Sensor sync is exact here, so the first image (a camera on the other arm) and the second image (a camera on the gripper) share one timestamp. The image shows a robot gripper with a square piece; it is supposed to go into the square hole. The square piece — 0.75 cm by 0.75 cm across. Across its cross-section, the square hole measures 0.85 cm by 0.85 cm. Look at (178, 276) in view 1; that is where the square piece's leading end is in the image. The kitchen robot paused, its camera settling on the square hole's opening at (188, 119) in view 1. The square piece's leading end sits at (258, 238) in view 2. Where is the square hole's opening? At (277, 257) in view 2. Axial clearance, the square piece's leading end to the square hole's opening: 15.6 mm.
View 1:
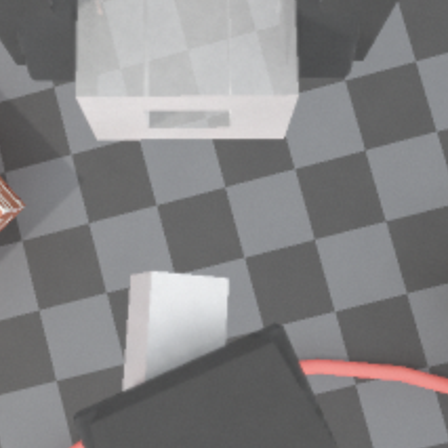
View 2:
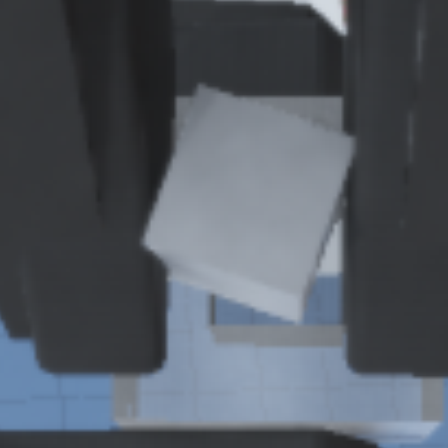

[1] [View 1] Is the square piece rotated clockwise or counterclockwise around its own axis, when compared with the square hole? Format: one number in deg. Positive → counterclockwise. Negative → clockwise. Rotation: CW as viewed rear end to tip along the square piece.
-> -19
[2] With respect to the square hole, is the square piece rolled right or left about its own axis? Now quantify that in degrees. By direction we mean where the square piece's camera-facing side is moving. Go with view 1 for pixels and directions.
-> right, 19 degrees
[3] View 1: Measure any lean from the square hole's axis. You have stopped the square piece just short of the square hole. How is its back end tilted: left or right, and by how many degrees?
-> Left, 4°
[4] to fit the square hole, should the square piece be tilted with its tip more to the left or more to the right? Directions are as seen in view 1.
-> left
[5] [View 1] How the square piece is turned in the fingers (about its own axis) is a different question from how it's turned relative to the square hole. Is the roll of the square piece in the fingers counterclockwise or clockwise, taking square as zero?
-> clockwise
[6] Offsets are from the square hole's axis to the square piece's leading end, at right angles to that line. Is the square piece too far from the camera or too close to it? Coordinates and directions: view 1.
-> Too close to the camera, by 0.9 mm.
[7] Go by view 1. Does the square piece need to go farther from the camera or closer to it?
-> Farther from the camera, by 0.9 mm.
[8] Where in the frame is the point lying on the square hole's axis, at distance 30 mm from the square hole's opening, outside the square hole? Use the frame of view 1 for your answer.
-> (191, 435)
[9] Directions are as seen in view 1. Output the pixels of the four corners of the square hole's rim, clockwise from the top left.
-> (143, 110), (231, 109), (230, 127), (148, 128)
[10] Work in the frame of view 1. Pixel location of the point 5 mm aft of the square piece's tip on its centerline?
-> (175, 330)
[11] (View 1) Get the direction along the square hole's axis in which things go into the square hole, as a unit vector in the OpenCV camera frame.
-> [0.01, -0.96, 0.28]
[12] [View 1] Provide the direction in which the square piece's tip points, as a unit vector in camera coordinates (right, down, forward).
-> [0.07, -0.96, 0.28]
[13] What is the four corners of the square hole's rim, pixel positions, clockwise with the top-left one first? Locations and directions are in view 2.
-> (210, 190), (345, 190), (345, 325), (208, 325)
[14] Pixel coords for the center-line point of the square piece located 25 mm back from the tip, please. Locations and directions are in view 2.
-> (250, 194)
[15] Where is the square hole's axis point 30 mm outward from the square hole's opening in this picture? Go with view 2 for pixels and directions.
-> (273, 175)
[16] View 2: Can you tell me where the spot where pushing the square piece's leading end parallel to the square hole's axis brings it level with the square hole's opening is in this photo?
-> (262, 274)
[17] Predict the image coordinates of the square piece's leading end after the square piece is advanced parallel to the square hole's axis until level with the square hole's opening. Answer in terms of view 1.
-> (177, 117)
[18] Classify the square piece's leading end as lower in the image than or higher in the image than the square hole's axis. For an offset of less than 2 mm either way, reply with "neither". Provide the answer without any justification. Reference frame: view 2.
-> neither
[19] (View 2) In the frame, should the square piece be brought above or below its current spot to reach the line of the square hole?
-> Above
